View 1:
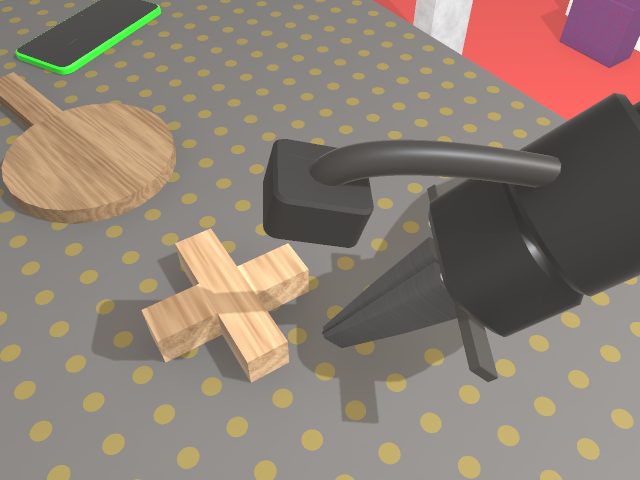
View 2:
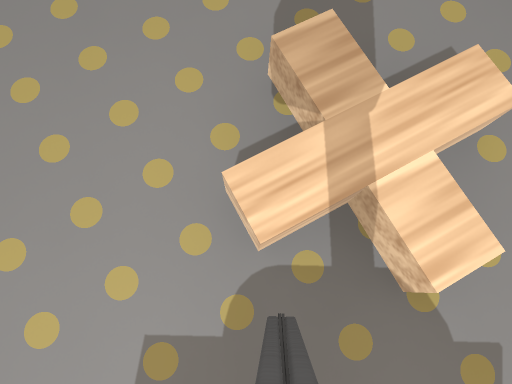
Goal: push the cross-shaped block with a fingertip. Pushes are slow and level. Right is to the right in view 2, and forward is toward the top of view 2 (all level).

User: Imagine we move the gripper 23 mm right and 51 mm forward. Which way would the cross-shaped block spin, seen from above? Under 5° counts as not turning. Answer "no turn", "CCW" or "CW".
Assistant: CW
